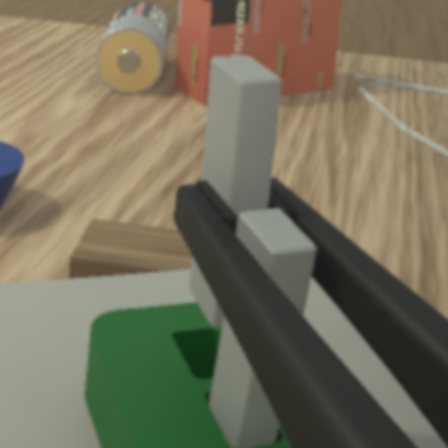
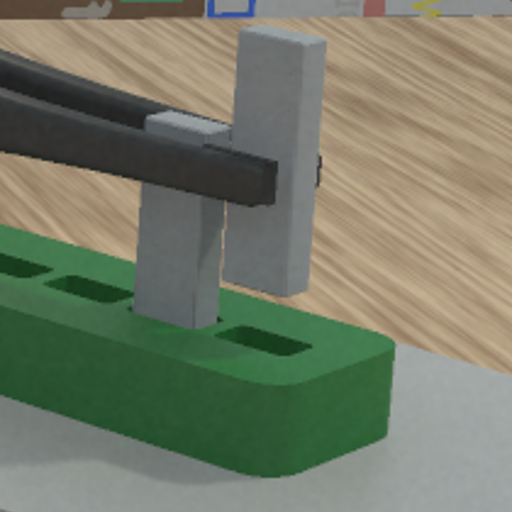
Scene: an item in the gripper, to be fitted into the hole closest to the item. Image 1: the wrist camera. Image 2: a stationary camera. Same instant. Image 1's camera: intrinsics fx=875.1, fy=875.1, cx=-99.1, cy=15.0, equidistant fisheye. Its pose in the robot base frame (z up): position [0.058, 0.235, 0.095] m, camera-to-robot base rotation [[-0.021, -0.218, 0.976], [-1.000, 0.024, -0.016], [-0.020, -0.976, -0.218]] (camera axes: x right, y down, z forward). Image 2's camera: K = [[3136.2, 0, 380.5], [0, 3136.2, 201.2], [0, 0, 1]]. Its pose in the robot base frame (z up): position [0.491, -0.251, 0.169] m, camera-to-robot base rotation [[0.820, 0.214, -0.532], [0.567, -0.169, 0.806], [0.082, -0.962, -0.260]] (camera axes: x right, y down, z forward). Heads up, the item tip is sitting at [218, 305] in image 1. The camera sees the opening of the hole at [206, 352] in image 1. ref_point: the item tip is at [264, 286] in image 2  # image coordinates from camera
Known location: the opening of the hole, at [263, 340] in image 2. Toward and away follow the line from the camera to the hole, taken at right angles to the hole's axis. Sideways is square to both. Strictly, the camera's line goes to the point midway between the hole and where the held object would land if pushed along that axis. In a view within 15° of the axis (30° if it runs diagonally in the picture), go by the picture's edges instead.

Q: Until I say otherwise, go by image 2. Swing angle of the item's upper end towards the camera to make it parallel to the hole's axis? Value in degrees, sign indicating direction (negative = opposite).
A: 1
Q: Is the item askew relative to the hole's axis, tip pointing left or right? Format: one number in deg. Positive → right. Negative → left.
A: 0
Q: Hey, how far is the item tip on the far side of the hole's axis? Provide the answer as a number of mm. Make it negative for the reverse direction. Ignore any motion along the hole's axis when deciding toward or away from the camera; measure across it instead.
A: -0.8
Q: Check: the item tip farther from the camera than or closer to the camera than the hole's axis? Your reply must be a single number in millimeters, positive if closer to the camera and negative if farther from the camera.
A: 0.8
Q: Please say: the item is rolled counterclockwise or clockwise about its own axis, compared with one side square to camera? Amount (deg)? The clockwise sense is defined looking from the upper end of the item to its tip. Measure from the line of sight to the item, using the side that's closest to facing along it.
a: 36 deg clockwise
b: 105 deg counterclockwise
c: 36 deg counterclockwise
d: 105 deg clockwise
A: a
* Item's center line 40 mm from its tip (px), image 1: [243, 97]
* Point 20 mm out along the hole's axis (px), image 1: [220, 259]
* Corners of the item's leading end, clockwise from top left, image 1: [190, 289], [222, 285], [247, 322], [213, 327]
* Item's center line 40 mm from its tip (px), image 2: [280, 62]
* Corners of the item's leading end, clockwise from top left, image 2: [223, 281], [245, 274], [306, 291], [284, 298]
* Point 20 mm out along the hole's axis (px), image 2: [271, 231]
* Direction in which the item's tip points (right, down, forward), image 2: [-0.08, 0.97, 0.25]
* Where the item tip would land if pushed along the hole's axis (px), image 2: [260, 342]
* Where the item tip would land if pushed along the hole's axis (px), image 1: [210, 351]
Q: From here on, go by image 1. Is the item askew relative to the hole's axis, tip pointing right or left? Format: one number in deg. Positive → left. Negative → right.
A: 0
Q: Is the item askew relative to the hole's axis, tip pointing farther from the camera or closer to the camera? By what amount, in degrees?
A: Farther, 1 deg
